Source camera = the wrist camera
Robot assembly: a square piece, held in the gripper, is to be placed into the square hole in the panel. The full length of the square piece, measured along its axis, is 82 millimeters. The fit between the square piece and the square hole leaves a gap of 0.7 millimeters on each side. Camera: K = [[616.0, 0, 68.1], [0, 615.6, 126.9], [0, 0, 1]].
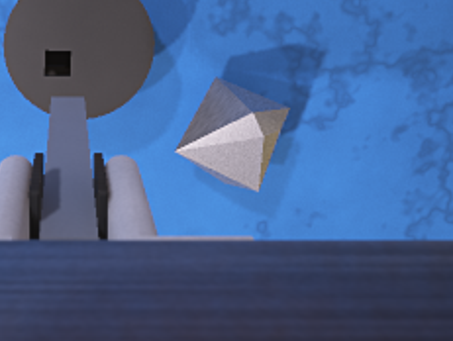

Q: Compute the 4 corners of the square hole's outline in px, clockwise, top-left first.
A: (45, 50), (71, 51), (70, 76), (44, 75)
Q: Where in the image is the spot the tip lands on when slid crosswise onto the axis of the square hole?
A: (53, 124)
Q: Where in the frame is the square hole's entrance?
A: (57, 63)
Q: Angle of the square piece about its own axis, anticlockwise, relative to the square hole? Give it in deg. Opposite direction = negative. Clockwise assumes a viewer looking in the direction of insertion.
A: 2.1
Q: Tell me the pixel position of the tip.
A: (67, 113)
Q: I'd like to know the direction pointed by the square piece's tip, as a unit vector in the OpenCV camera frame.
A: [0.00, -0.32, 0.95]
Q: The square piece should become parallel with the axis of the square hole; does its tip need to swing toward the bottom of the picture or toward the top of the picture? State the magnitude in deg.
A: 0.5° down
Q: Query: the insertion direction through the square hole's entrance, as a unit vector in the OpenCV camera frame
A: [0.00, -0.31, 0.95]
